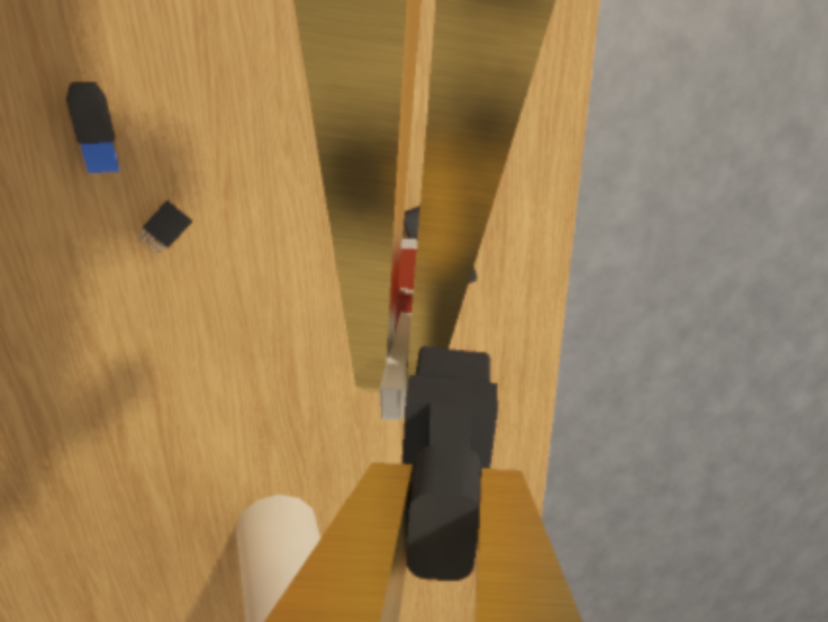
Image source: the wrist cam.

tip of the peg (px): [390, 405]
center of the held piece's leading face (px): [451, 388]
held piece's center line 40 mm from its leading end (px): [444, 513]
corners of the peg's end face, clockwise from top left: [382, 391], [397, 391], [398, 419], [383, 418]
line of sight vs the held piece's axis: 27°
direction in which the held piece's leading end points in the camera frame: [-0.03, -0.54, 0.84]
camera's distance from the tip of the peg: 14.9 cm
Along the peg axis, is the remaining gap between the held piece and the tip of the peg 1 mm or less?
yes
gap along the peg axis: 0.5 mm
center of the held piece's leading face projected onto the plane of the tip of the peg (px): [451, 386]
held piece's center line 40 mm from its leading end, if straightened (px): [435, 518]
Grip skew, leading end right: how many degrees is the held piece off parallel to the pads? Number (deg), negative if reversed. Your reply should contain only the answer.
-2
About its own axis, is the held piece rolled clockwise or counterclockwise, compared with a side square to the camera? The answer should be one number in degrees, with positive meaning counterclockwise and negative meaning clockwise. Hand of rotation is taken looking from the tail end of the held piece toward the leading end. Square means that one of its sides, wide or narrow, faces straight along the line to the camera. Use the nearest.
-2
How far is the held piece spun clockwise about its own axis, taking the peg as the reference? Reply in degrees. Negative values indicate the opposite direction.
3
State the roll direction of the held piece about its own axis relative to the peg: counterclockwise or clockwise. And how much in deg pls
clockwise, 3°
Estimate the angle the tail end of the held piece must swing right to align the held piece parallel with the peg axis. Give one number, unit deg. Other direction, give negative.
-1
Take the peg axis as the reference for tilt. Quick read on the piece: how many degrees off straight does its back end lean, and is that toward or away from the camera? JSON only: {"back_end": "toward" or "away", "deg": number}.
{"back_end": "toward", "deg": 2}
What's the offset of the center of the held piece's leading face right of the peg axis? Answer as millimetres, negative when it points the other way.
10.9
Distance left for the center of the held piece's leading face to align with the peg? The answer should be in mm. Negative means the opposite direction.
10.9
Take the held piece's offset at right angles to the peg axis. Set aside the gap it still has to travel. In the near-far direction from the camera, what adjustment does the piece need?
Move it farther from the camera.
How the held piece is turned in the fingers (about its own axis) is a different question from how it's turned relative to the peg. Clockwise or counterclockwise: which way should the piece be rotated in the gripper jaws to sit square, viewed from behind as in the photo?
Counterclockwise
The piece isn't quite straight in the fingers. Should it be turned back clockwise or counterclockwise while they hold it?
It should be turned back counterclockwise, 3 degrees.
